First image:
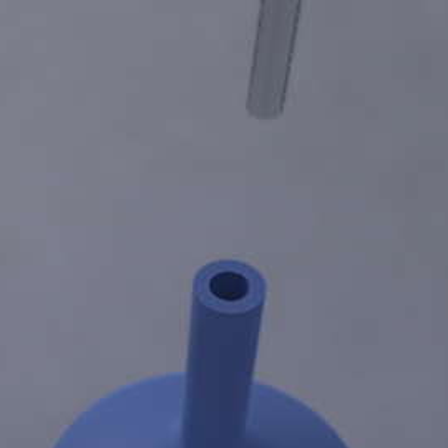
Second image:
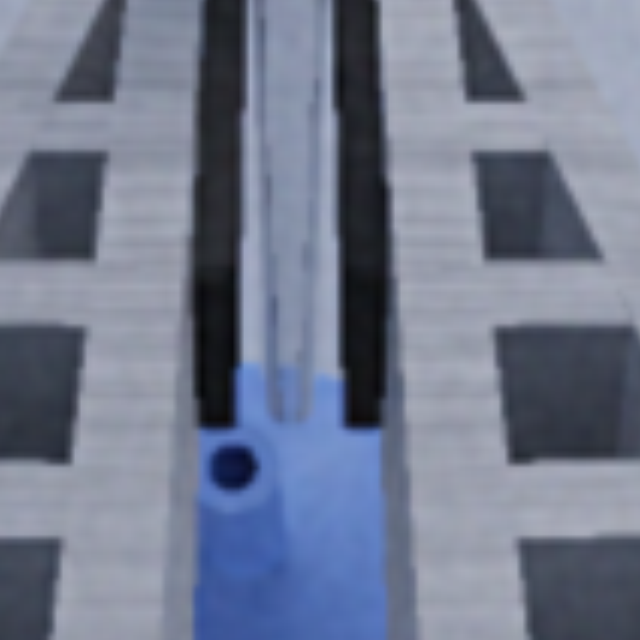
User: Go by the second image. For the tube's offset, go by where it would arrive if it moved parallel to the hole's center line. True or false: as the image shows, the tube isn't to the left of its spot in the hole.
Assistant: True
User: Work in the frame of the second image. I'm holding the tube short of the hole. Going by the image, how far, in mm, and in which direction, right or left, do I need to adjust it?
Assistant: 6.3 mm, left
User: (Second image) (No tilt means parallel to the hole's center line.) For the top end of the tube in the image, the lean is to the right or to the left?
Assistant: right
